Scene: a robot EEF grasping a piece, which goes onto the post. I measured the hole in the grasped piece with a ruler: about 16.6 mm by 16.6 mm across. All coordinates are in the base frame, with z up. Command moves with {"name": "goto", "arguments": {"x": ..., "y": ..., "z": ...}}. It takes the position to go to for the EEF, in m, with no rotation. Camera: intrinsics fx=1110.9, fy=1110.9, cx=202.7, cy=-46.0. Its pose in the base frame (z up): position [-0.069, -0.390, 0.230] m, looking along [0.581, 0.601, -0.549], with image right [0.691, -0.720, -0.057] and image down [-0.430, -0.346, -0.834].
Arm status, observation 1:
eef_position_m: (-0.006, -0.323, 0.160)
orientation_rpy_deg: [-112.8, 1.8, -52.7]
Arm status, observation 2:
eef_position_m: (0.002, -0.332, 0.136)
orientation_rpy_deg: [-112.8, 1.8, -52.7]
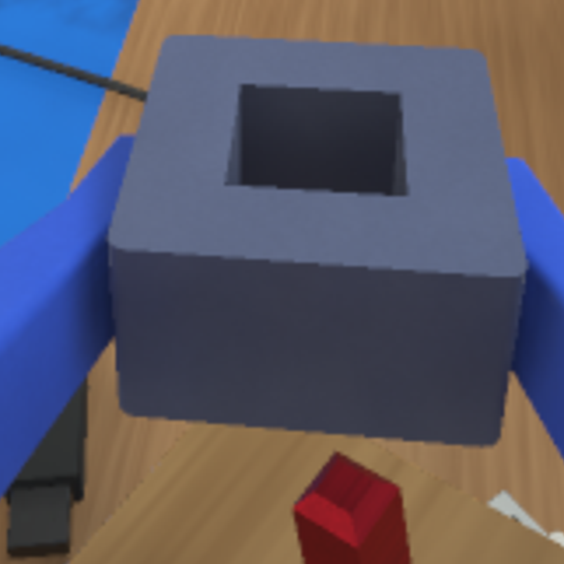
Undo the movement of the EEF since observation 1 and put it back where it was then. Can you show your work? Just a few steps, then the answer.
Now at (0.002, -0.332, 0.136)
Move by (-0.008, 0.009, 0.024)
x: 0.002 - 0.008 = -0.006
y: -0.332 + 0.009 = -0.323
z: 0.136 + 0.024 = 0.160
Final answer: {"name": "goto", "arguments": {"x": -0.006, "y": -0.323, "z": 0.160}}
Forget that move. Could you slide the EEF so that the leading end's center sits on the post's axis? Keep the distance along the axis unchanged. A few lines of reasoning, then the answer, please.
Now at (0.002, -0.332, 0.136)
Move by (-0.002, -0.002, 0.000)
x: 0.002 - 0.002 = 0.000
y: -0.332 - 0.002 = -0.334
z: 0.136 + 0.000 = 0.136
Final answer: {"name": "goto", "arguments": {"x": 0.000, "y": -0.334, "z": 0.136}}
